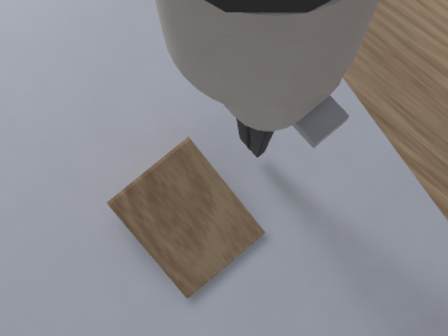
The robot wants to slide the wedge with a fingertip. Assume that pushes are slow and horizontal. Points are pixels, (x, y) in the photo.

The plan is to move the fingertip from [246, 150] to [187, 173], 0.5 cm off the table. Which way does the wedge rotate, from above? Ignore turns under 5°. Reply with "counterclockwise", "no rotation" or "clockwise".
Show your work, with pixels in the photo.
In the photo, it goes mostly left.
The center of mass is at [178, 208].
The push's line passes above the center of mass.
Pushing left, above the center of mass, turns it counterclockwise.
Answer: counterclockwise
